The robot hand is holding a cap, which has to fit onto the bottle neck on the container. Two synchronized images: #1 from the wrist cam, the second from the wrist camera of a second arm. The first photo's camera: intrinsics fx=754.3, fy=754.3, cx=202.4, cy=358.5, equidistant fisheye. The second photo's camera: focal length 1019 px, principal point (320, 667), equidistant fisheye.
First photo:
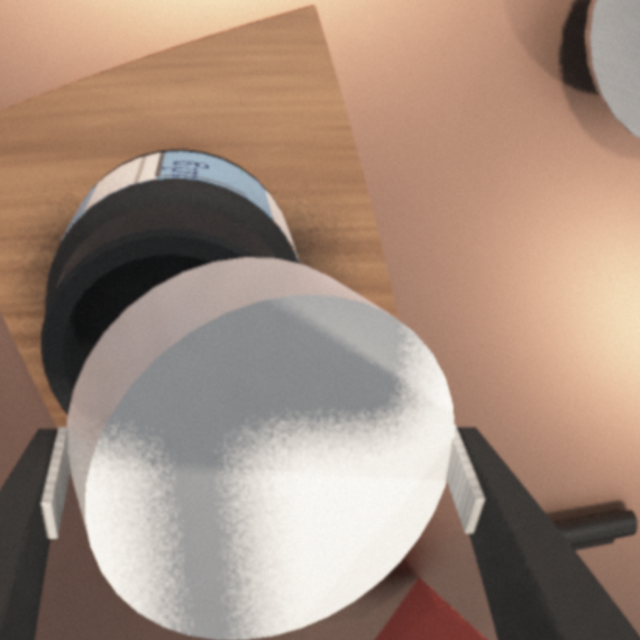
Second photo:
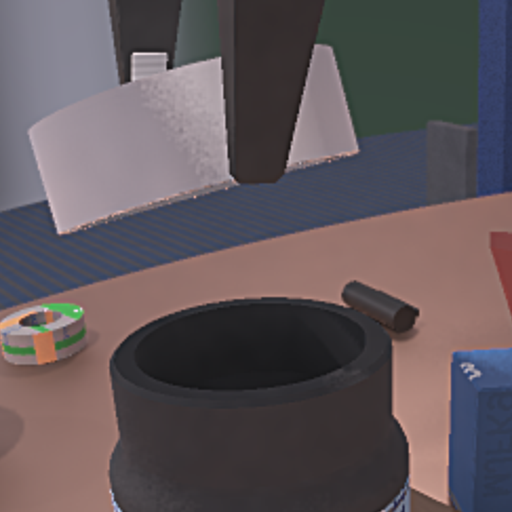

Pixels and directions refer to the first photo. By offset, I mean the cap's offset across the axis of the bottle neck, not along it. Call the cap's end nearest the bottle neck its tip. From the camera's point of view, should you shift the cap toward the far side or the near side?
The far side

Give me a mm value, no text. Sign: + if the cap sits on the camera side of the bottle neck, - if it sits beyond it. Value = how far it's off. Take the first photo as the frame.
1.6

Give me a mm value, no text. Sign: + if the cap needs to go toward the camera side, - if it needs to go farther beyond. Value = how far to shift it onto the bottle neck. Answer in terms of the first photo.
-1.6

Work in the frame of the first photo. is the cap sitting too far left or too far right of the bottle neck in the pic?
too far right

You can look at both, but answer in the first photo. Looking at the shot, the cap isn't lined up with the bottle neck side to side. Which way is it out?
Right

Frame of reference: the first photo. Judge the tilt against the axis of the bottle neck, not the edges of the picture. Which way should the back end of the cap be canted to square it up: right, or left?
It should be canted left.

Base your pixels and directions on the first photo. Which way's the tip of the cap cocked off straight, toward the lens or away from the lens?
Away

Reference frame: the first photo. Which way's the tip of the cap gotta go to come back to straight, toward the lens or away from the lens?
Toward
